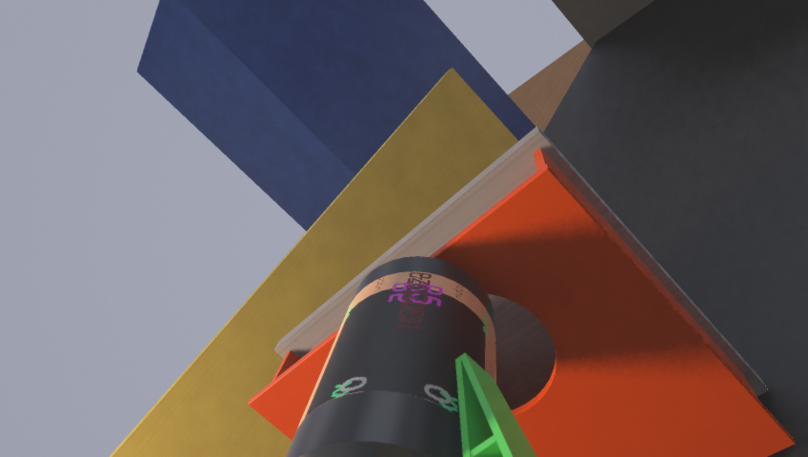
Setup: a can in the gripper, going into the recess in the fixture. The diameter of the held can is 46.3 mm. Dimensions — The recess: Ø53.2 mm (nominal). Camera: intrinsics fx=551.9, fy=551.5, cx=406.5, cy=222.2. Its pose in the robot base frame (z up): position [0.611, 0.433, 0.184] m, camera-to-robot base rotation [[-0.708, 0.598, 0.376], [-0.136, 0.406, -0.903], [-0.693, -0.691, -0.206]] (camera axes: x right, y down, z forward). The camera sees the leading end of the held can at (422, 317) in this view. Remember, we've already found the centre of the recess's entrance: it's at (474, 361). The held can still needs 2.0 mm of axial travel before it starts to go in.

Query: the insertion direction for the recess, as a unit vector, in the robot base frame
[0.00, -1.00, 0.00]
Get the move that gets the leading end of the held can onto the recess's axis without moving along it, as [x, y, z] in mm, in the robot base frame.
[-0.5, 0.0, -24.5]
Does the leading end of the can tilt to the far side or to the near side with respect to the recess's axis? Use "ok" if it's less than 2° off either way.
ok
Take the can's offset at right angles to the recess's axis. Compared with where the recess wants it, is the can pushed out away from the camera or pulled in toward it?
Pulled in
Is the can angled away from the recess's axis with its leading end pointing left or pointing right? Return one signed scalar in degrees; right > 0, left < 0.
0.0
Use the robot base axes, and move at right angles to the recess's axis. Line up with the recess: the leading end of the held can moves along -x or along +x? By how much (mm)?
-x, 0.5 mm
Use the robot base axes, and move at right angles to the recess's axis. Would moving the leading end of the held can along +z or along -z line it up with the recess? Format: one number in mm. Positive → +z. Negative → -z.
-24.5
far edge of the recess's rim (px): (466, 421)
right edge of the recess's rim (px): (555, 371)
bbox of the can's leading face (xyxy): [358, 259, 488, 369]
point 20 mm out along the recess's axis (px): (473, 402)
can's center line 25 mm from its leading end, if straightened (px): (412, 366)
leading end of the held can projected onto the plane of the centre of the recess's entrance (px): (423, 313)
